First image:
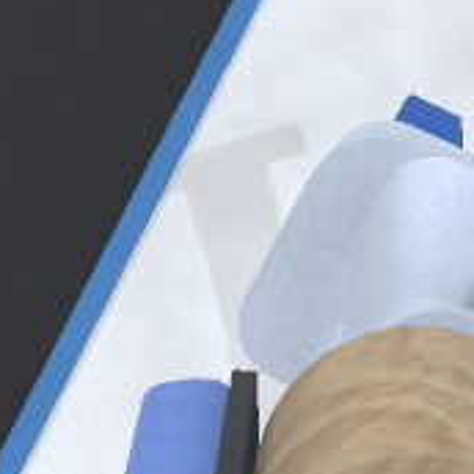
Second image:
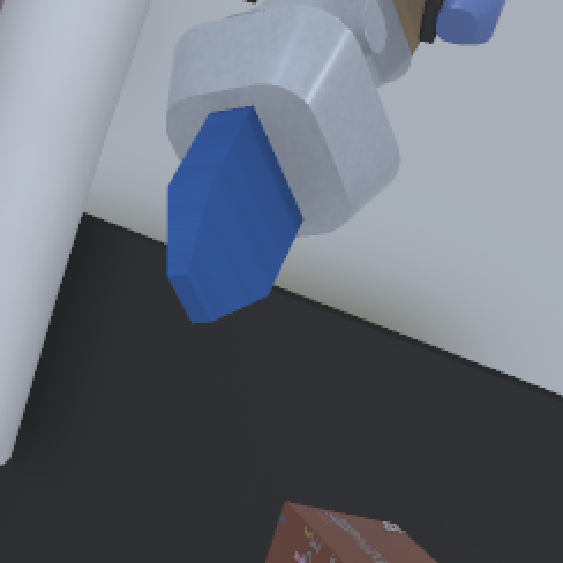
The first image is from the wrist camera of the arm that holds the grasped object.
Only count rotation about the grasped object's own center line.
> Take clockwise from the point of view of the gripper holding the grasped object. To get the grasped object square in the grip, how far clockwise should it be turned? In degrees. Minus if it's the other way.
-26.5
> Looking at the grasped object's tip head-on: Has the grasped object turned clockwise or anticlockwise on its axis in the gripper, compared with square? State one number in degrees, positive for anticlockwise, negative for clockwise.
26.5
